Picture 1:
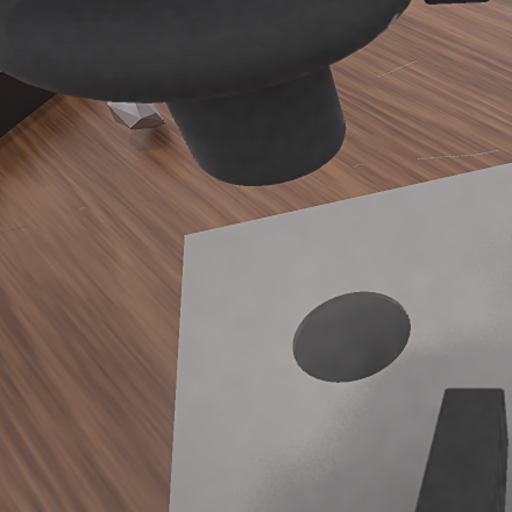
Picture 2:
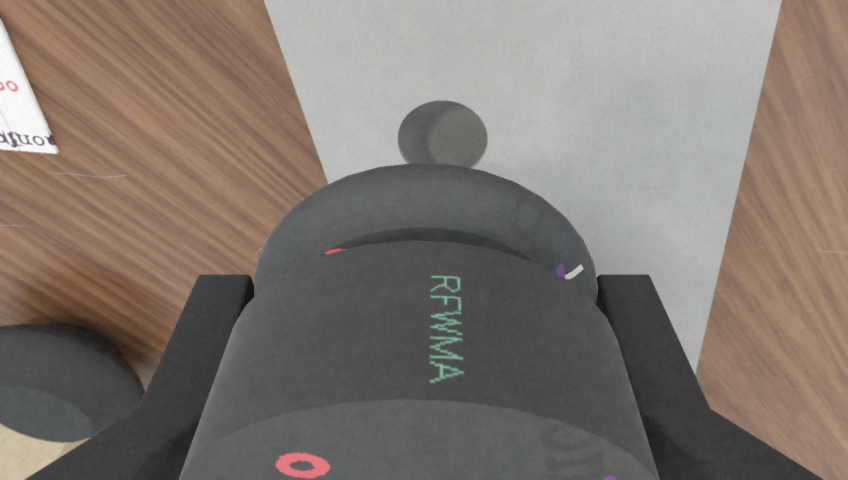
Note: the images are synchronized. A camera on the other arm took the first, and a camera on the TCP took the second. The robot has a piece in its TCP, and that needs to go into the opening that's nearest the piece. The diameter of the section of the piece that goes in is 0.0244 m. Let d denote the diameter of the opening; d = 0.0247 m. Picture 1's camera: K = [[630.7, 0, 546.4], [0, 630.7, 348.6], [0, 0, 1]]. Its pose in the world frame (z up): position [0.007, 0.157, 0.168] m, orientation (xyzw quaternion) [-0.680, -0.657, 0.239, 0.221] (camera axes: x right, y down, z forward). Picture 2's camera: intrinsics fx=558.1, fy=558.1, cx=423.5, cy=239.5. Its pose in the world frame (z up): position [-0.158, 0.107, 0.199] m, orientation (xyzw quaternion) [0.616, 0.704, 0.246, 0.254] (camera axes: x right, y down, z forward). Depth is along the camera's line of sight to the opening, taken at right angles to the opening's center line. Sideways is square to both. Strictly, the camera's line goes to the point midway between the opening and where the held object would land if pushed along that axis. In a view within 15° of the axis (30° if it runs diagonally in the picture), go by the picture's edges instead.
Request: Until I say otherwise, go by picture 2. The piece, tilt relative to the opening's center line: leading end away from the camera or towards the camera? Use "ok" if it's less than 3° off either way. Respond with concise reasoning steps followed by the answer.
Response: If it were straight, the piece would be seen about 39° from end-on
It's seen about 38° from end-on
Its rear end leans 39 - 38 = 1° towards the camera, so its leading end points away from the camera
So: ok

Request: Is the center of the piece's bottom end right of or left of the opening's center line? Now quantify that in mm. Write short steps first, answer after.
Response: Leading end at [427, 212], opening at [442, 141]
Gap along the axis ≈ 41.2 mm
Pushed straight in, it lands at [435, 115]
Its miss has a component of 9.0 px left
Scale that way ≈ 3.73 px/mm
Offset = 9.0 / 3.73 = 2.4 mm
So: 2.4 mm left

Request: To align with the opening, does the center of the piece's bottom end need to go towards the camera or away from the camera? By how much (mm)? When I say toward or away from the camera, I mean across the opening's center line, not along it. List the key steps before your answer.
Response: Picture 2: leading end at [427, 212], opening at [442, 141]
Picture 1: leading end at [273, 143], opening at [352, 334]
Let g be the gap along the axis, d the offset away from picture 2's camera, and s the offset to the right in picture 2
s ≈ -2.4 mm
In picture 2 it looks 14.6 mm out along the axis: 0.52 g + 0.85 d + 0.01 s = 14.6
In picture 1 it looks 34.2 mm out along the axis: 0.68 g - 0.67 d - 0.28 s = 34.2
Solving: g = 41.3 mm, d = -8.1 mm
So: 8.1 mm away

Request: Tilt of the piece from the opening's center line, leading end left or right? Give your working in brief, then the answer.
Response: Leading end at [427, 212]
50 mm back along its center line: [421, 432]
If it were straight, that would be at [410, 432]
The difference has a component of 11.9 px right
At about 7.1 px/mm, that's 11.9 / 7.1 = 1.7 mm
Its rear end leans asin(1.7 / 50) = 2° that way, so its leading end points left
So: left
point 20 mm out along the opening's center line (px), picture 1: [322, 266]
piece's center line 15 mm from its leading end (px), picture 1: [238, 54]
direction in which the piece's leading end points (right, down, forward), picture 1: [0.00, 0.62, 0.78]
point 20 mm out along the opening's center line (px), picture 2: [440, 184]
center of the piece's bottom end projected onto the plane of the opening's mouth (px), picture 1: [344, 307]
